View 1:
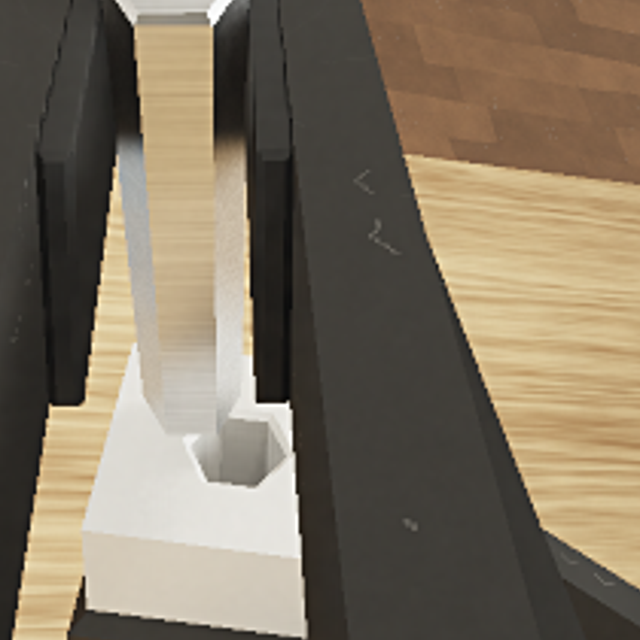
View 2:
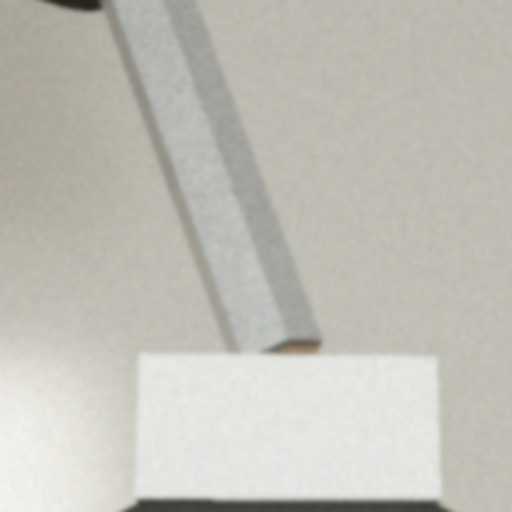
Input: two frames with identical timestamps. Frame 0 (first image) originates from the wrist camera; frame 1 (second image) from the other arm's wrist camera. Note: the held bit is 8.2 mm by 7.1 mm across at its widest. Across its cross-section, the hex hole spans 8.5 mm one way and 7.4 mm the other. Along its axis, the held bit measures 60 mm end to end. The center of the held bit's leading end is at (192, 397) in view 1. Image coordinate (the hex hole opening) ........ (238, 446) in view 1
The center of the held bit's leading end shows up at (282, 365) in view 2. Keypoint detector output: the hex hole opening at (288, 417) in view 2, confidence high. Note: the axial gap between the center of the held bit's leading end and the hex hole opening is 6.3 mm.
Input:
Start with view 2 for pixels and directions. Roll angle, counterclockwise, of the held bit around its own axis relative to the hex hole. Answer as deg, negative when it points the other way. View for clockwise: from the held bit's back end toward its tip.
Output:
9
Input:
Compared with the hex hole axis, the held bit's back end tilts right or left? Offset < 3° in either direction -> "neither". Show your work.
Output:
Tip at (282, 365)
30 mm back along its center line: (169, 61)
If it were straight, that would be at (282, 56)
The difference has a component of 112.4 px left
At about 11.28 px/mm, that's 112.4 / 11.28 = 10.0 mm
Its back end leans asin(10.0 / 30) = 19° that way, so its tip points right
Answer: left
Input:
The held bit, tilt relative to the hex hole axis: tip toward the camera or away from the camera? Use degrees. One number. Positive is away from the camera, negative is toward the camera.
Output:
3
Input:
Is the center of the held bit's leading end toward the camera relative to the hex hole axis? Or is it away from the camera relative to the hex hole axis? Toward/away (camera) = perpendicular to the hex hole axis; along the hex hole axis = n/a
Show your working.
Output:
View 2: tip at (282, 365), hex hole at (288, 417)
View 1: tip at (192, 397), hex hole at (238, 446)
Let g be the gap along the axis, d the offset away from view 2's camera, and s the offset to the right in view 2
s ≈ -0.6 mm
In view 2 it looks 4.3 mm out along the axis: 0.92 g - 0.39 d = 4.3
In view 1 it looks -4.0 mm across the axis (right is positive): -0.99 d + 0.13 s = -4.0
Solving: g = 6.4 mm, d = 4.0 mm
Answer: away
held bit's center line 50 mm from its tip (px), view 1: (178, 69)
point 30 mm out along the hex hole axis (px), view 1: (243, 184)
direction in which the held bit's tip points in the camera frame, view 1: [-0.03, 0.53, 0.85]
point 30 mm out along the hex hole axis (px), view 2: (289, 90)
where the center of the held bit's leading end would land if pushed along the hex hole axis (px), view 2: (281, 435)
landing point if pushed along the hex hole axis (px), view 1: (192, 446)
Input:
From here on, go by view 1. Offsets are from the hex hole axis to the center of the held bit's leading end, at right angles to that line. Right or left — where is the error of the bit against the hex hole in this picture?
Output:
Left
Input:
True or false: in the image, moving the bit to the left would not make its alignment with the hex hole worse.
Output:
False
